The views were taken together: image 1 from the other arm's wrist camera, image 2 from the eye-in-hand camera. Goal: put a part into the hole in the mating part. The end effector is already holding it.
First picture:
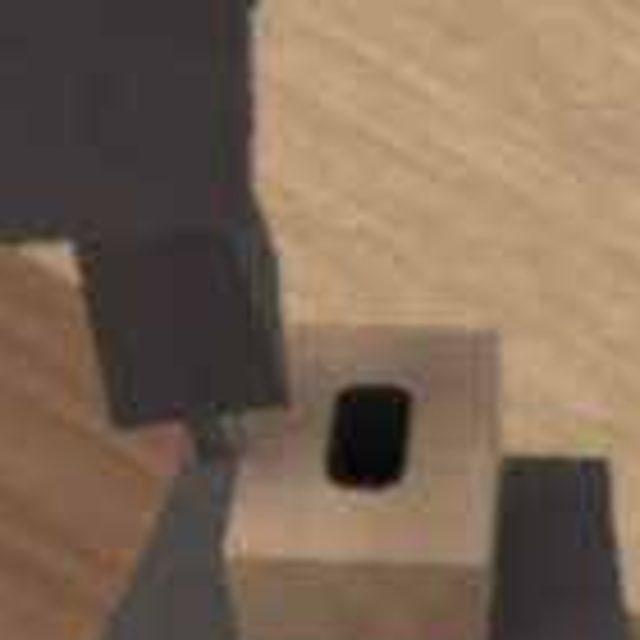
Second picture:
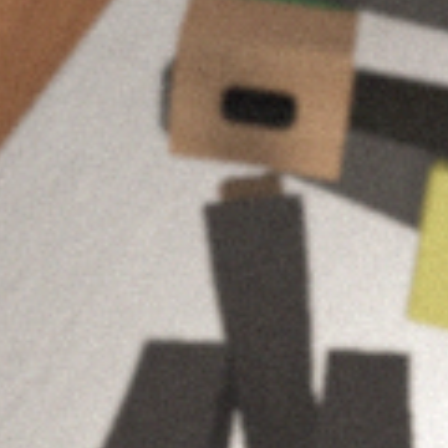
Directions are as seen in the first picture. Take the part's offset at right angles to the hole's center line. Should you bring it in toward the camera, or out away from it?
In toward the camera
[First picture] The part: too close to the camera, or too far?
Too far
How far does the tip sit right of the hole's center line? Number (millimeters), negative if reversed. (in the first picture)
-7
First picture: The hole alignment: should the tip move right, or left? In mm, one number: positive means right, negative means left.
+7
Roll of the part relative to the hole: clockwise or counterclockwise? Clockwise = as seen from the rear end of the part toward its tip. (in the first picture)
counterclockwise
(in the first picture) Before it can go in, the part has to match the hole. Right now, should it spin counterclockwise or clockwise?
clockwise
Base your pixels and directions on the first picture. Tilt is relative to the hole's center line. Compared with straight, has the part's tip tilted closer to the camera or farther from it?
Farther from the camera.
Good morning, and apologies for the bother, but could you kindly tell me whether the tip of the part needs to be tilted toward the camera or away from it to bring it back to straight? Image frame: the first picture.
Toward
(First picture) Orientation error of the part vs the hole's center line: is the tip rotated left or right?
right
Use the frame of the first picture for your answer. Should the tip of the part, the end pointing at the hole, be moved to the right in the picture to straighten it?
No
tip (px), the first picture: (219, 416)
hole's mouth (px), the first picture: (369, 435)
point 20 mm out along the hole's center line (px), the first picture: (344, 119)
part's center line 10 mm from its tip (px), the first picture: (186, 300)
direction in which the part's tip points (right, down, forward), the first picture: [0.04, 0.61, 0.79]
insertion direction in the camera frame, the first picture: [0.02, 0.75, 0.67]
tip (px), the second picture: (251, 187)
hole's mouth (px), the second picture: (258, 108)
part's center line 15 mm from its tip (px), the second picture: (264, 300)
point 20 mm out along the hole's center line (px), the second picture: (228, 249)
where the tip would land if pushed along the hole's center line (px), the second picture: (252, 179)
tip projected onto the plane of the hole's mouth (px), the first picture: (221, 432)
